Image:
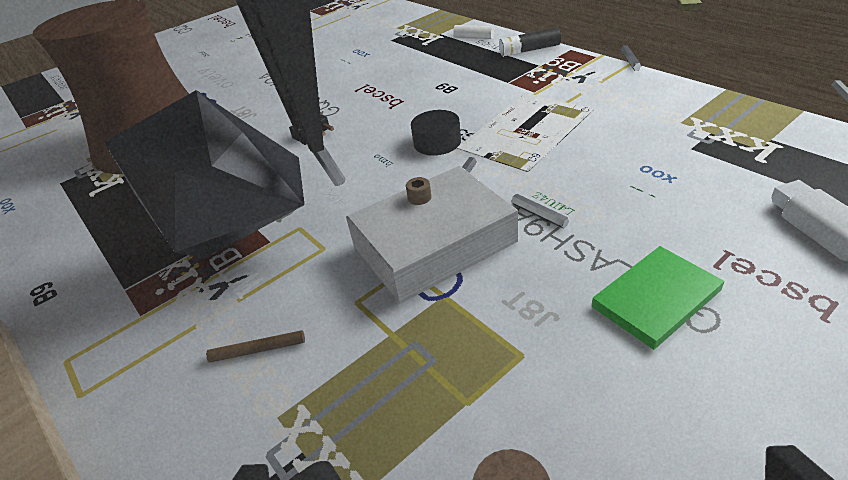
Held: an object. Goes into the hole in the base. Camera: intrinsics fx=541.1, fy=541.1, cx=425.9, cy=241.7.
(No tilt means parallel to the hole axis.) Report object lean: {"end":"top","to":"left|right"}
{"end":"top","to":"left"}
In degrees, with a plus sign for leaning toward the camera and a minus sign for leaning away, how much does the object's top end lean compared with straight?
-7°
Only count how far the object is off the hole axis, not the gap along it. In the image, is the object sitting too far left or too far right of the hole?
Left
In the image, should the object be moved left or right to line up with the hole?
Right
